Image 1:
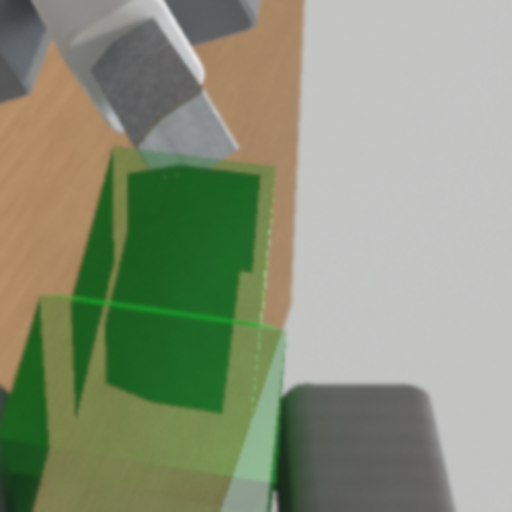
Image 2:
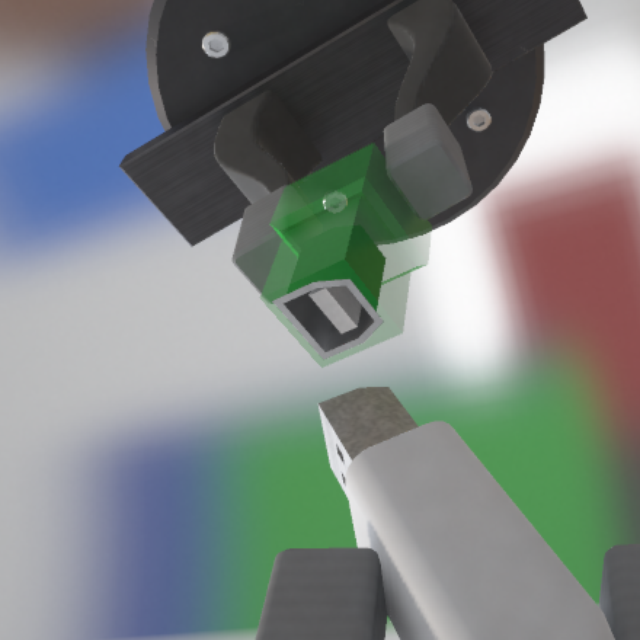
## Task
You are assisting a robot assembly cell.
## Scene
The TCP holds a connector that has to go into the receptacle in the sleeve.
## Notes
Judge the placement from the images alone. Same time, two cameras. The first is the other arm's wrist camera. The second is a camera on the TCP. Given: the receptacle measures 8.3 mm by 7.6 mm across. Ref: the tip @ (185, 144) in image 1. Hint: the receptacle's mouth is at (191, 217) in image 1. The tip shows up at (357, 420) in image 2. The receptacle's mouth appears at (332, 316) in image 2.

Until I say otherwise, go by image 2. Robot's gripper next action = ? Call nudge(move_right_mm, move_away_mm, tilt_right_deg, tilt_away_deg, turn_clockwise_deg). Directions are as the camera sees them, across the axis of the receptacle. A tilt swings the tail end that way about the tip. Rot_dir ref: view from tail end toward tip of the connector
nudge(-4.9, -2.4, -26, 17, -26)
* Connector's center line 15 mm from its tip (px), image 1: (125, 49)
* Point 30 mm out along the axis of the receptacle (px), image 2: (272, 558)
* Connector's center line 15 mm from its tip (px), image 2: (419, 515)
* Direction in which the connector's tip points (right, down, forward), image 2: [-0.49, -0.33, 0.80]
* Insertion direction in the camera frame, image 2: [-0.01, -0.53, 0.85]
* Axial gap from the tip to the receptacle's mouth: 12.2 mm
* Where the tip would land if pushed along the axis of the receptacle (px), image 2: (372, 339)
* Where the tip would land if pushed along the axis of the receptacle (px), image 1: (162, 261)
